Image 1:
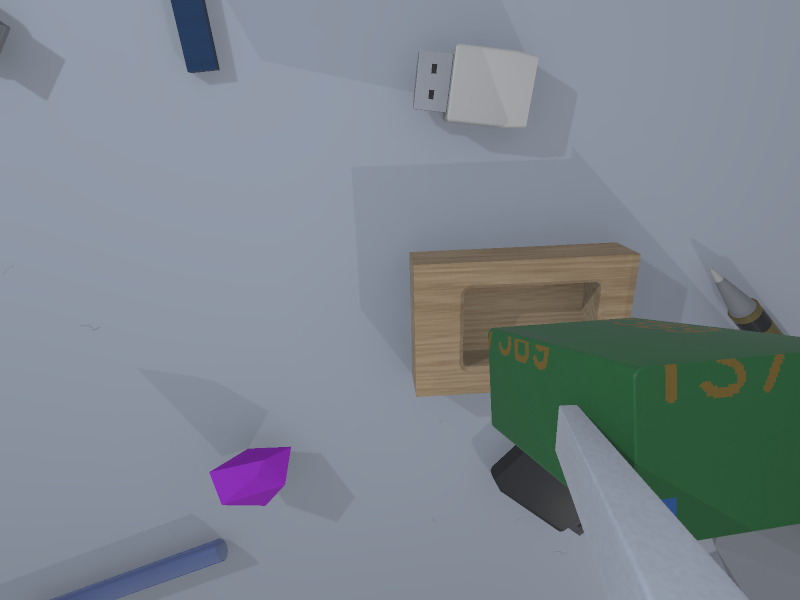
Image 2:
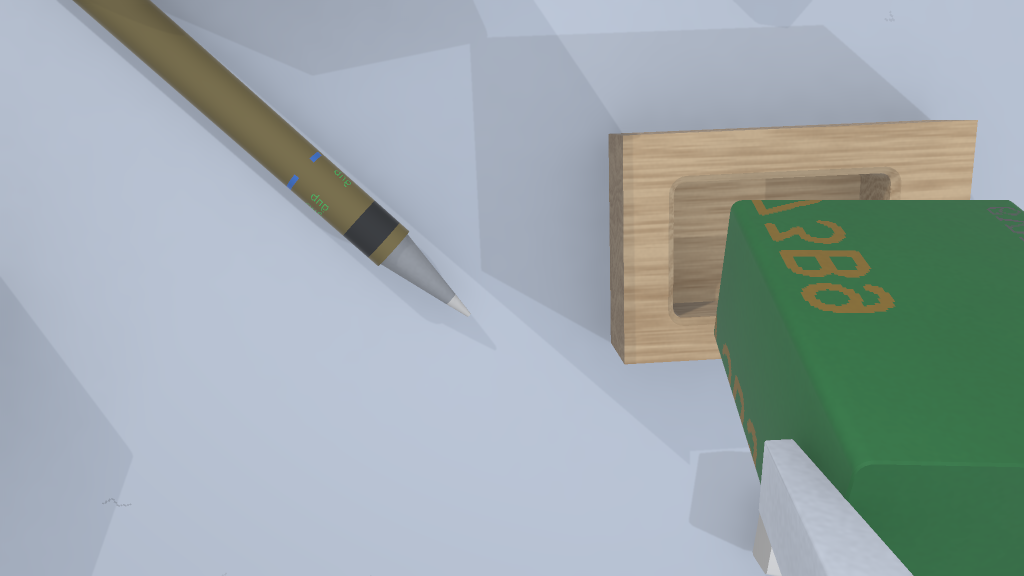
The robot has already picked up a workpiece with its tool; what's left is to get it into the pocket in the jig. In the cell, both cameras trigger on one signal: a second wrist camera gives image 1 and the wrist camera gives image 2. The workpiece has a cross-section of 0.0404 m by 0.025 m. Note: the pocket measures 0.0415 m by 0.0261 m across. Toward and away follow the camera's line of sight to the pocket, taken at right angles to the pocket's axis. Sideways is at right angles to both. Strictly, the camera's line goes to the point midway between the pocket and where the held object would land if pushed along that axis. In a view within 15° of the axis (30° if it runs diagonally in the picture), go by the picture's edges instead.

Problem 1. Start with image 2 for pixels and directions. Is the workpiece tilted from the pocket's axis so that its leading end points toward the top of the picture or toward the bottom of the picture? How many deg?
Up, 19 deg
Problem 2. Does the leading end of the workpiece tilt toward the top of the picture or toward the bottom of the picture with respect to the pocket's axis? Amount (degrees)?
Up, 19 deg
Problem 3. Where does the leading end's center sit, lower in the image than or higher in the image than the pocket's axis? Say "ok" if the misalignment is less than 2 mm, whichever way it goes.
ok
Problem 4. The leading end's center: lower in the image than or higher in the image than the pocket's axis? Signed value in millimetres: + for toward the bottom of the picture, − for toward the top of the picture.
-0.5
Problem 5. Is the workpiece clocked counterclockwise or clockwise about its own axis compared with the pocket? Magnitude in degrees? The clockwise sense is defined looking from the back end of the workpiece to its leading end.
Clockwise, 1 deg
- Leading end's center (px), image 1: x=565, y=371
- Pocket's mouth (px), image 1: x=531, y=327
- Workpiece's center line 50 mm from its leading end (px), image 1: x=739, y=434
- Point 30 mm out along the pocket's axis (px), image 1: x=571, y=376
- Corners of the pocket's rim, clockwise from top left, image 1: x=465, y=290, x=604, y=283, x=593, y=361, x=463, y=369
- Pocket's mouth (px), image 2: x=783, y=247
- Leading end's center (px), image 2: x=854, y=273
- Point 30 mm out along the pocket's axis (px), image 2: x=865, y=281
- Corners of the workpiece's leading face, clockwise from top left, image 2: x=731, y=199, x=1016, y=199, x=966, y=341, x=712, y=339
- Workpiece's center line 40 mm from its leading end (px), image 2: x=979, y=457
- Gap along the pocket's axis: 26.6 mm
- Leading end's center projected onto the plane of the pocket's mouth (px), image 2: x=783, y=244
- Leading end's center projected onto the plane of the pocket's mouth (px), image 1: x=531, y=328
